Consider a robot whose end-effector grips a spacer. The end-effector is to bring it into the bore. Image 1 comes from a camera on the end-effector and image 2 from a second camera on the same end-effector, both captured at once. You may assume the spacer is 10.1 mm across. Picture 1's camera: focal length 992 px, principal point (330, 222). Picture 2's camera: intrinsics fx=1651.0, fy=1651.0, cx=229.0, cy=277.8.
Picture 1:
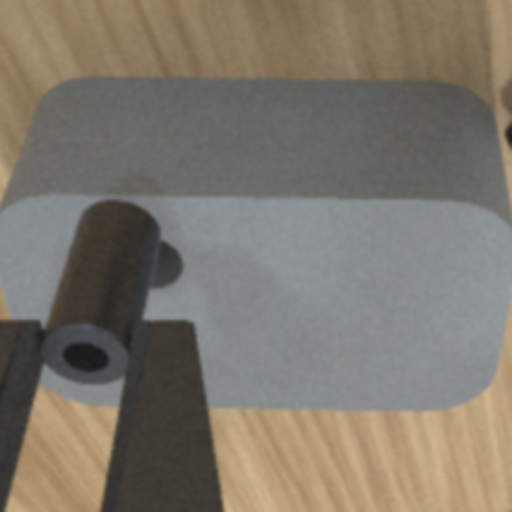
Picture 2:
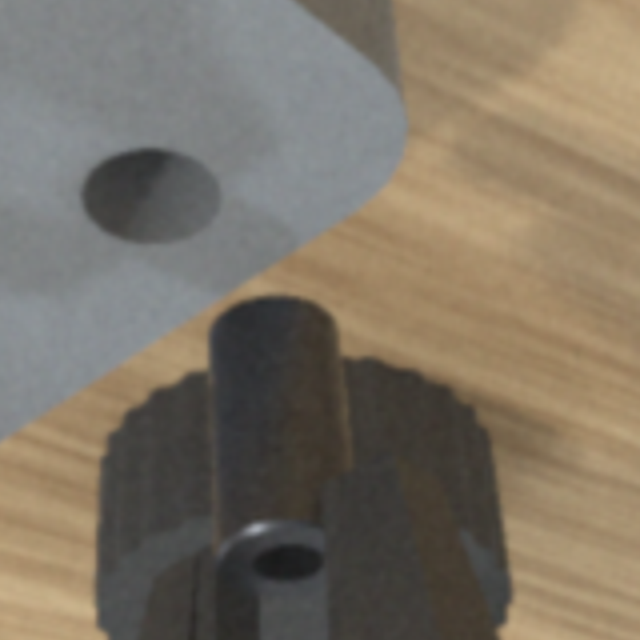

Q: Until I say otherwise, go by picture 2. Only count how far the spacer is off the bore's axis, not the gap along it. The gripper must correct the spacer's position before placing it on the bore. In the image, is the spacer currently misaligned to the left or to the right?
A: To the right

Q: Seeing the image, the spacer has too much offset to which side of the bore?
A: The right

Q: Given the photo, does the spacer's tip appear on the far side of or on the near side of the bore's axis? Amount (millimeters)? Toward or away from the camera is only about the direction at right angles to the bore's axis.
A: 8 mm to the far side

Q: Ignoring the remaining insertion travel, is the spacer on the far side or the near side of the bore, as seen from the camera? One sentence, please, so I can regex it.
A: It is on the far side.
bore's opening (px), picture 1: (144, 262)
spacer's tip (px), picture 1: (120, 230)
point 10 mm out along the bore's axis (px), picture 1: (132, 318)
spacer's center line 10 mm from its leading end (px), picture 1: (104, 290)
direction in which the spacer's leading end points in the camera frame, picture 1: [0.03, -0.68, 0.74]
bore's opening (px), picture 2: (151, 198)
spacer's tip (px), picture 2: (273, 336)
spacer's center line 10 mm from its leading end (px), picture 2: (280, 444)
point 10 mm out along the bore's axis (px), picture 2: (149, 301)
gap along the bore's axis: 7 mm
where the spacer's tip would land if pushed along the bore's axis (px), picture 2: (270, 270)
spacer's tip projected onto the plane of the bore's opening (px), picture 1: (128, 194)

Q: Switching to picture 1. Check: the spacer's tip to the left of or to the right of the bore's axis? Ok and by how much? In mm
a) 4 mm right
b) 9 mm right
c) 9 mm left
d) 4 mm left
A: d
